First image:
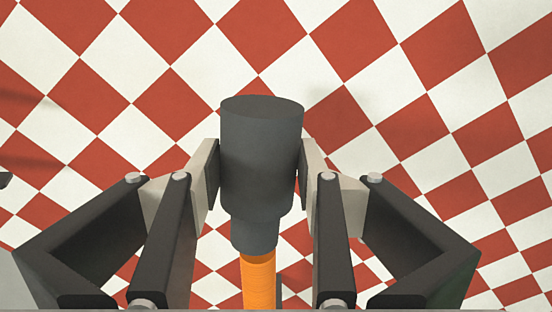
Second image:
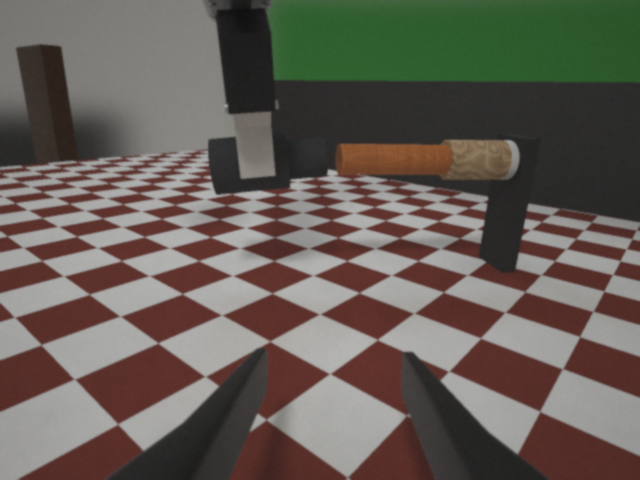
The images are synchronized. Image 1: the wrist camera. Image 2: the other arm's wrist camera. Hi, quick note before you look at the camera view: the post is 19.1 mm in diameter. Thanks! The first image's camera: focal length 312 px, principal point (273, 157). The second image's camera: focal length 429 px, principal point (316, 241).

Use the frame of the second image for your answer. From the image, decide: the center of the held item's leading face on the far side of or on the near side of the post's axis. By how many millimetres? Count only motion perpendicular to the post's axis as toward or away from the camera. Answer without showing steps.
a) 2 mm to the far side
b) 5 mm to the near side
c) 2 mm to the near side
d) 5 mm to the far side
c
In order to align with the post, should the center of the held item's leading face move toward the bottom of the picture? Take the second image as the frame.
yes
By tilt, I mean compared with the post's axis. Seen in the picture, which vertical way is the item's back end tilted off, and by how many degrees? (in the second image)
Down, 5°
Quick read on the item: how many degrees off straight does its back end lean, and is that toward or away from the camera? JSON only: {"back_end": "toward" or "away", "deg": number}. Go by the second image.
{"back_end": "away", "deg": 5}
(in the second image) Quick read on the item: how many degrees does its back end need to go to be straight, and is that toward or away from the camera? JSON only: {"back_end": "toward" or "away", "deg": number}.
{"back_end": "toward", "deg": 5}
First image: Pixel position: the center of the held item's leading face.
(254, 239)
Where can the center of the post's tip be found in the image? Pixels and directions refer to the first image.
(257, 249)
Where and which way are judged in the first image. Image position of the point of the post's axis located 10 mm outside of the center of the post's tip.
(257, 235)
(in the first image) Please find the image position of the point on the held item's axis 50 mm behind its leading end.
(260, 147)
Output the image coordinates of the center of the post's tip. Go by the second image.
(338, 159)
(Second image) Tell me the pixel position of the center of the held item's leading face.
(325, 156)
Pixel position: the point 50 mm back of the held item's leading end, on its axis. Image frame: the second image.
(244, 164)
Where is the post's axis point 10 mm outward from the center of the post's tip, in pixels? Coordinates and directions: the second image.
(323, 159)
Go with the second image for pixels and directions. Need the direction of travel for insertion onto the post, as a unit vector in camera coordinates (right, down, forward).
[0.98, -0.03, 0.18]
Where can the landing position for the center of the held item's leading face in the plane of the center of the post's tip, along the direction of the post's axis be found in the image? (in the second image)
(339, 157)
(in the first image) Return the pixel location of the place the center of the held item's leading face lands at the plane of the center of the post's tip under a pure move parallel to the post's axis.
(254, 251)
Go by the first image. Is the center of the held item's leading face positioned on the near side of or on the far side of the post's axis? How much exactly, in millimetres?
near side, 2 mm
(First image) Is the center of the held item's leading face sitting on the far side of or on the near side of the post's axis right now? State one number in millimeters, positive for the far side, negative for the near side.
-2
